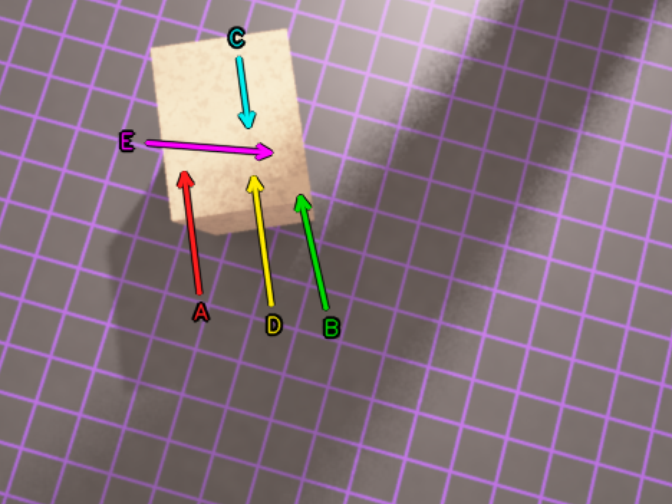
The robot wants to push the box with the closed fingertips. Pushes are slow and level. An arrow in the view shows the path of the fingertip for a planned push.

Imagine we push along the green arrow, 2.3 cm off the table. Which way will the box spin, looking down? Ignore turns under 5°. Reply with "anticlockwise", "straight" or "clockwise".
anticlockwise

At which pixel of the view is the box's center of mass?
[245, 147]

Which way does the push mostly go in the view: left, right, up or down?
up

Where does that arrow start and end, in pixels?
From [326, 308] to [300, 197]
